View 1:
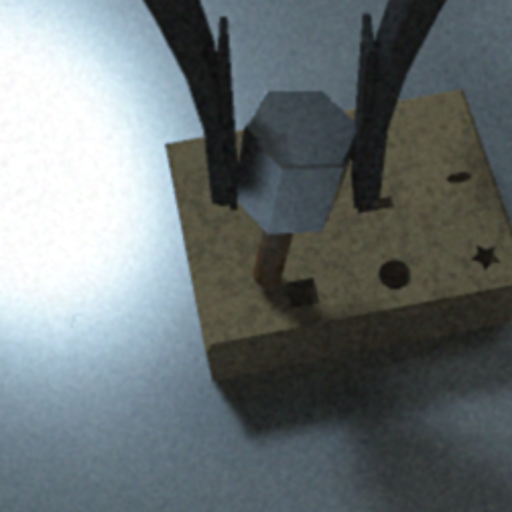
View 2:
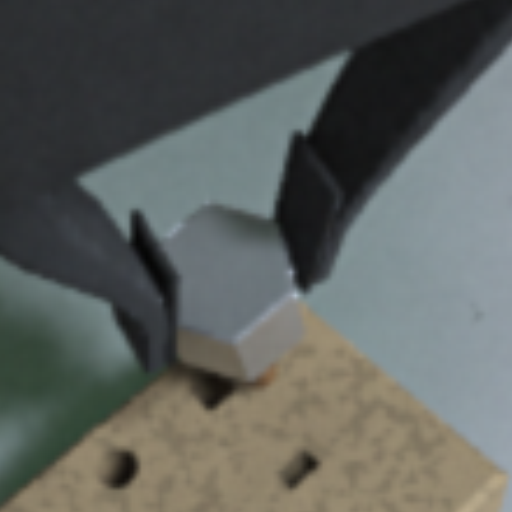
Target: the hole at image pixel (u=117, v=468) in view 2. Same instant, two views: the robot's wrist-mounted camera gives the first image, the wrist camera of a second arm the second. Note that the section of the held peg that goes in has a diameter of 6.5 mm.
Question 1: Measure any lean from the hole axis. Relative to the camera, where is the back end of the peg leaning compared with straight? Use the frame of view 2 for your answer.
Toward the camera

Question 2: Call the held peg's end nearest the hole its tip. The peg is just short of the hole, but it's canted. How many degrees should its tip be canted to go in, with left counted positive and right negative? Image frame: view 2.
+5°

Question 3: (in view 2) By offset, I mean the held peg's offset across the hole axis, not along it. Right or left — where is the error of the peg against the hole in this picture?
Right

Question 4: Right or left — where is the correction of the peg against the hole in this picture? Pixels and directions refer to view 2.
Left

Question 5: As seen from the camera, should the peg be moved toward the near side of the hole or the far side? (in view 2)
near

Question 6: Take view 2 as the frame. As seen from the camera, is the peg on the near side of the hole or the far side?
far

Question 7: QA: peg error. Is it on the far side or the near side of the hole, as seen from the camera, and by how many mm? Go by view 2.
Far side, 9.5 mm
